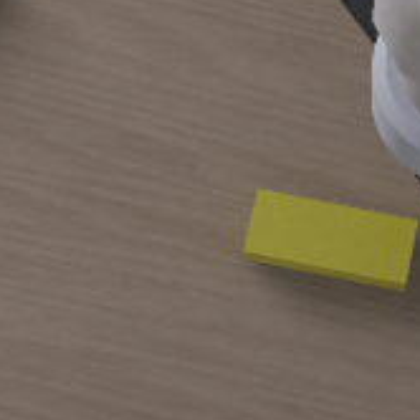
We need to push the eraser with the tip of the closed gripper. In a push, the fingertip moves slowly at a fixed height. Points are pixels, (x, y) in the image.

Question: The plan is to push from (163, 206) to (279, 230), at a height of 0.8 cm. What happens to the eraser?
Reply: It slides along with almost no turn.
